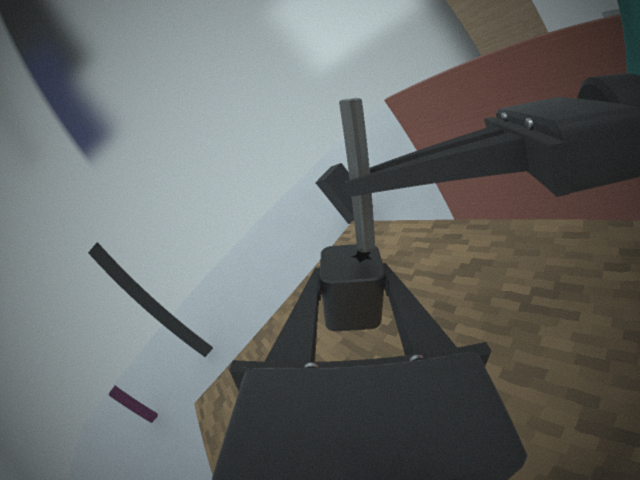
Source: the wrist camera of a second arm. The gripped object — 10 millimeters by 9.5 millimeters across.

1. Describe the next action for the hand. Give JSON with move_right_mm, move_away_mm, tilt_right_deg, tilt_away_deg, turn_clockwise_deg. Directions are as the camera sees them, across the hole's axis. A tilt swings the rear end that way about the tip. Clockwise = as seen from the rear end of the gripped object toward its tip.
{"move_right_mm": -2.3, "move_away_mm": -0.1, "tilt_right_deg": 3, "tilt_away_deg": 3, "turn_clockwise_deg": 8}
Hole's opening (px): (362, 256)
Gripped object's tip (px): (366, 247)
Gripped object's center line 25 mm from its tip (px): (363, 206)
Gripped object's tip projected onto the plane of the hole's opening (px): (366, 255)
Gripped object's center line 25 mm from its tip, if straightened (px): (365, 205)
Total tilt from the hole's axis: 5 deg
